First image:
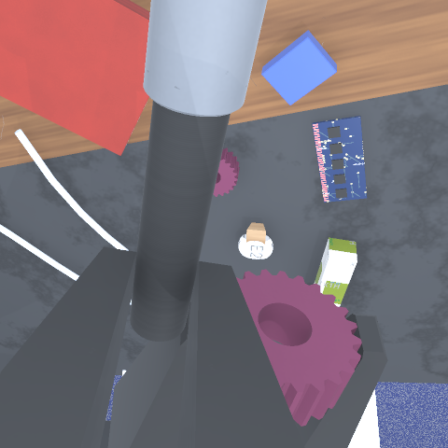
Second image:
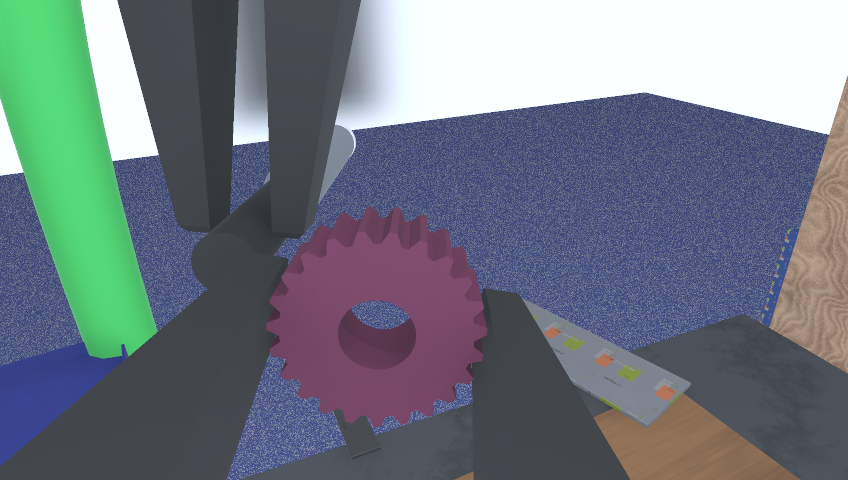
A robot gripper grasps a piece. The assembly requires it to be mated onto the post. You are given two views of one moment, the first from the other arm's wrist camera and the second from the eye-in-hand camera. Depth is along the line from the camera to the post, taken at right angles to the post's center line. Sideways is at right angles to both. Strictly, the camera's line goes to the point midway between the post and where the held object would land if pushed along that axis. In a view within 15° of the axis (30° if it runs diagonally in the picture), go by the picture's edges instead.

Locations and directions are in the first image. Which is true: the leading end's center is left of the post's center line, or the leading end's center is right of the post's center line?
Right

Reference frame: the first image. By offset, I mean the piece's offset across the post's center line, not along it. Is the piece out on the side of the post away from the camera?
Yes

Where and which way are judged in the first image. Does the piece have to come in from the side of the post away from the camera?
Yes

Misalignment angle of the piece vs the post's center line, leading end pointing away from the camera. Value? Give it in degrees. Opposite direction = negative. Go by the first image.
0
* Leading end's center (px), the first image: (285, 323)
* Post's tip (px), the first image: (158, 319)
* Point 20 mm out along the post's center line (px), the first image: (150, 368)
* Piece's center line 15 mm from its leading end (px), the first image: (270, 359)
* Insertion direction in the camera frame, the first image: [0.16, -0.78, -0.61]
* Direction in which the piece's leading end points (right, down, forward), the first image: [0.16, -0.78, -0.61]
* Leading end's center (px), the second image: (382, 298)
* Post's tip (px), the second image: (225, 264)
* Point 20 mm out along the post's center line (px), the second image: (183, 310)
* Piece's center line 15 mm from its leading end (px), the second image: (377, 335)
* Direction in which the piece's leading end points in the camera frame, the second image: [0.00, -0.34, 0.94]
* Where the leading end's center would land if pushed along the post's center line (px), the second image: (383, 297)
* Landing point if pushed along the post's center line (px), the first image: (285, 322)
